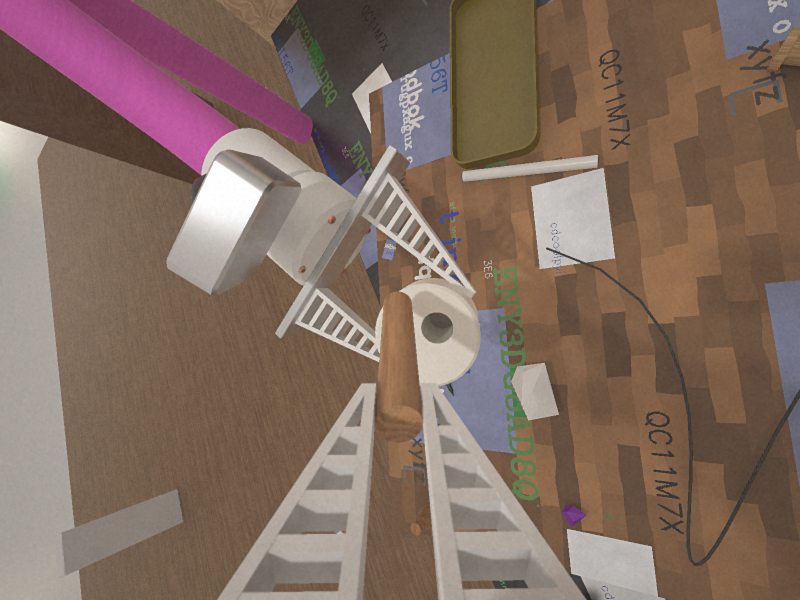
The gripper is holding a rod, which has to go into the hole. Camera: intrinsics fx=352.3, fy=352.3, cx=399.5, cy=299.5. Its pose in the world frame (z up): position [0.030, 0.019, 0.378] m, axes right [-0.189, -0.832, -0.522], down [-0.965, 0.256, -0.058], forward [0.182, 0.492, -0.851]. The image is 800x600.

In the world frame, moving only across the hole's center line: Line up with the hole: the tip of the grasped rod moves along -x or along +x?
-x
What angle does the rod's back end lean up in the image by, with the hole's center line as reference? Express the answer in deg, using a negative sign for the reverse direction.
-16.6
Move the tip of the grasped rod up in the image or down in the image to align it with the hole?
down
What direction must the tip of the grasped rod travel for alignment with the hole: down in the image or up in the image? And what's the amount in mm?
down, 14 mm
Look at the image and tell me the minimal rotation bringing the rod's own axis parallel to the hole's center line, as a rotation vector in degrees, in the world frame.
[-6, 19, 4]
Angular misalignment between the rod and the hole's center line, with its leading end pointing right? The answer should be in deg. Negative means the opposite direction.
-11.1
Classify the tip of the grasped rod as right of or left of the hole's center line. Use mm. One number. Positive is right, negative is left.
-16
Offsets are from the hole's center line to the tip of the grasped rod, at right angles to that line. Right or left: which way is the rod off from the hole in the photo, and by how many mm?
Left, 16 mm
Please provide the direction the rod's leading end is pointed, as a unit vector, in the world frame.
[0.57, 0.35, -0.74]
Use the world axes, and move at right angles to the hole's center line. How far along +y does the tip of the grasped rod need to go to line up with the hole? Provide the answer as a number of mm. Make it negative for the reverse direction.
-10
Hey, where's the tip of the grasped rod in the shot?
(397, 304)
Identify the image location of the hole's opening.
(437, 328)
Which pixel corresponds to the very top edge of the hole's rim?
(437, 312)
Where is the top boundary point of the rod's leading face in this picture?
(397, 291)
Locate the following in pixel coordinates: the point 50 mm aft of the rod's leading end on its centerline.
(398, 373)
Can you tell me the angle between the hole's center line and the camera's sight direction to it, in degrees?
13.6°
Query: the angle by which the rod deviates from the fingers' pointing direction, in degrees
0.0°
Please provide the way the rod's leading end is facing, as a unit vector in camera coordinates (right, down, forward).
[-0.01, -0.42, 0.91]
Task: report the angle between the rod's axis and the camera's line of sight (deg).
25.5°
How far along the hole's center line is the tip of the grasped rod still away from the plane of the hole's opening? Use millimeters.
Can't tell exactly from nearly end-on: about 12 to 30 mm. A look from the side would help.
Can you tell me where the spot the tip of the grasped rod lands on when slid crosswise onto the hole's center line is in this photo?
(433, 337)
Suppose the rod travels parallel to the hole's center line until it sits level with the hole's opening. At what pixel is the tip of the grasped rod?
(405, 298)
